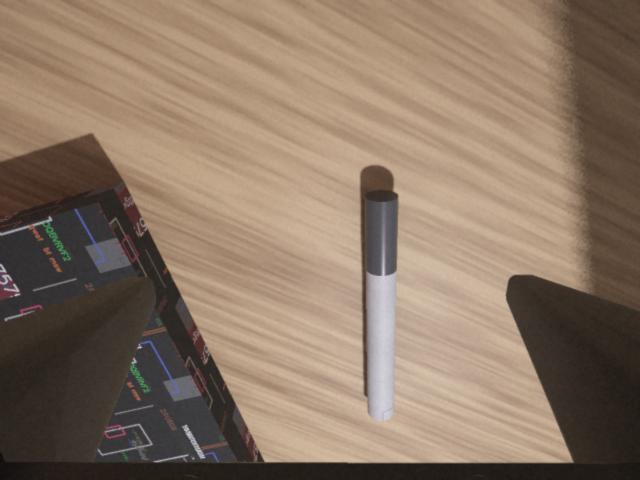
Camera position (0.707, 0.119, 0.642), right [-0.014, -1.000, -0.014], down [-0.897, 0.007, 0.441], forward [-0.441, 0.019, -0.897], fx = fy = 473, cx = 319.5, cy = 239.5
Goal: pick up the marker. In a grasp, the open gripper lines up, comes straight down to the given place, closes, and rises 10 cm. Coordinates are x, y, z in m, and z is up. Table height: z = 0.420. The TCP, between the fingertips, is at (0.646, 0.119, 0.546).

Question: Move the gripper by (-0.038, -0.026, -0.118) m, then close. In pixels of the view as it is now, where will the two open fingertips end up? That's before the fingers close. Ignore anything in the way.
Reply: (297, 227) and (466, 226)

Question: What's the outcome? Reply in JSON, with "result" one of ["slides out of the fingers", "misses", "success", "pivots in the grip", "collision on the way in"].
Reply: {"result": "success"}
